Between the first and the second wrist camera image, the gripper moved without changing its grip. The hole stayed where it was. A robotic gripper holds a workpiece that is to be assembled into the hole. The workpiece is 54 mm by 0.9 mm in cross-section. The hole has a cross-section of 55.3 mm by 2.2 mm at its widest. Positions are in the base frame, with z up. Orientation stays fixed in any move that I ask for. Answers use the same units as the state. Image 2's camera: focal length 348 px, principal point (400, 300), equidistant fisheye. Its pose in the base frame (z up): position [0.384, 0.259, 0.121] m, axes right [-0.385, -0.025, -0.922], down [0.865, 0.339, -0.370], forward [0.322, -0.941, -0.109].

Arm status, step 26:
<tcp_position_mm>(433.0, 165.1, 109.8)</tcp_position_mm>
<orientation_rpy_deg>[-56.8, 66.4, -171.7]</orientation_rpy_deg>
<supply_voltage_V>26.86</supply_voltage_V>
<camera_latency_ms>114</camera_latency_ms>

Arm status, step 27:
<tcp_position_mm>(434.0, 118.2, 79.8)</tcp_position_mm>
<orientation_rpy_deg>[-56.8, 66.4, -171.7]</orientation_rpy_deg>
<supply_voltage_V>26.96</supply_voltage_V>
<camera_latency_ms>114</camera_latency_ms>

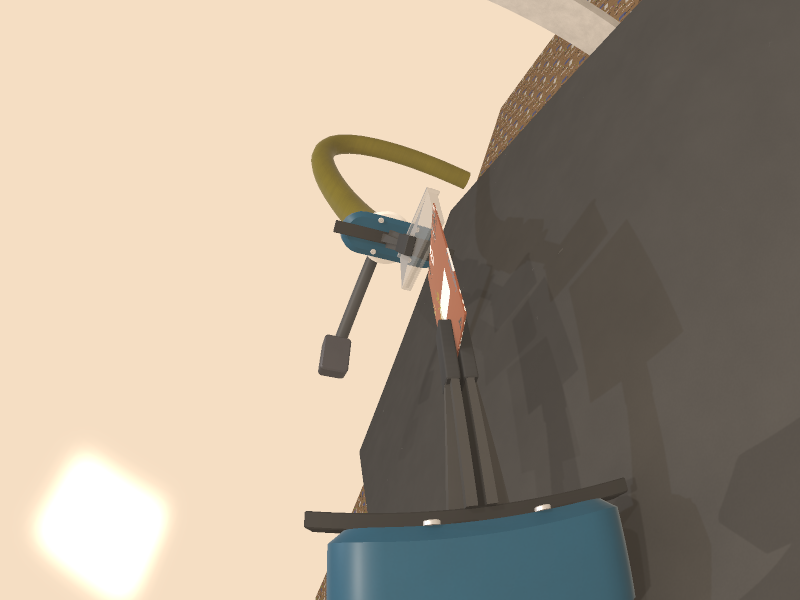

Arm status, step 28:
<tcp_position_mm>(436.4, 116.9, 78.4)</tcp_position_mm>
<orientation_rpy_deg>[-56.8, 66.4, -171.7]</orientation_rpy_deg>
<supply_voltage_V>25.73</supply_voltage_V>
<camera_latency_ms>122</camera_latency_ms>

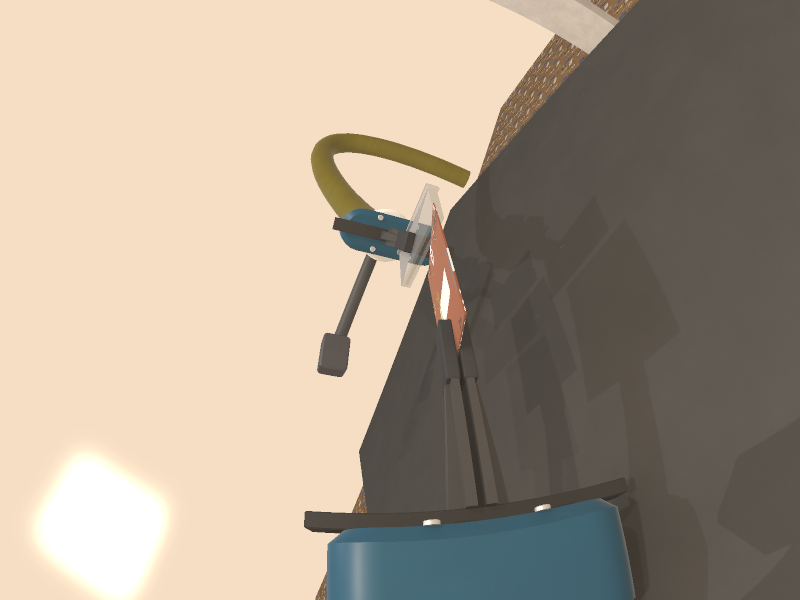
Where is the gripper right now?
(436.4, 116.9, 78.4)
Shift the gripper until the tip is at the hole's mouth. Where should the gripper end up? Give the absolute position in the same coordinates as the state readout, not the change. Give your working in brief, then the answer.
Now at (436.4, 116.9, 78.4)
Move by (11.0, -10.8, 1.3)
x: 436.4 + 11.0 = 447.4
y: 116.9 - 10.8 = 106.1
z: 78.4 + 1.3 = 79.7
=> (447.4, 106.1, 79.7)
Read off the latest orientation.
[-56.8, 66.4, -171.7]
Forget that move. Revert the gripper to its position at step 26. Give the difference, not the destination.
(-3.4, 48.2, 31.4)
